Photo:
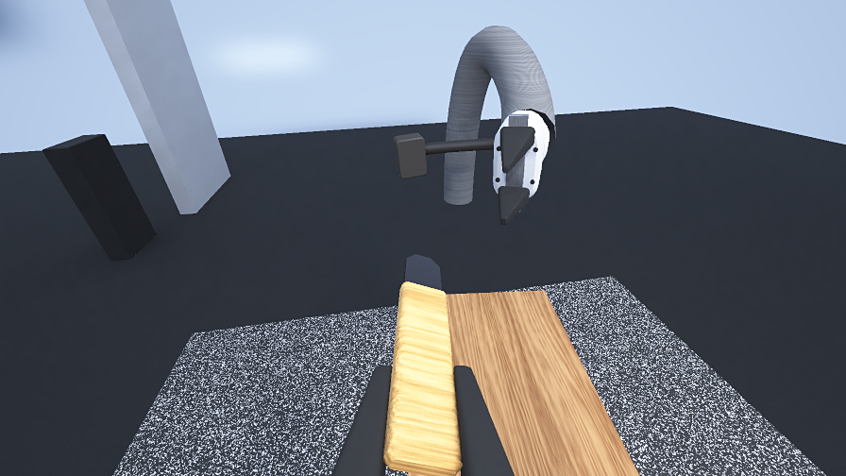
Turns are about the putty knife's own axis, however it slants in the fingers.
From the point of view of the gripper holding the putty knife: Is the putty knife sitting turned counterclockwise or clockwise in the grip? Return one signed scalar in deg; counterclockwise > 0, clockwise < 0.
-18
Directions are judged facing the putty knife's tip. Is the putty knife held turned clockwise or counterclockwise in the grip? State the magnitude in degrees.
18° counterclockwise
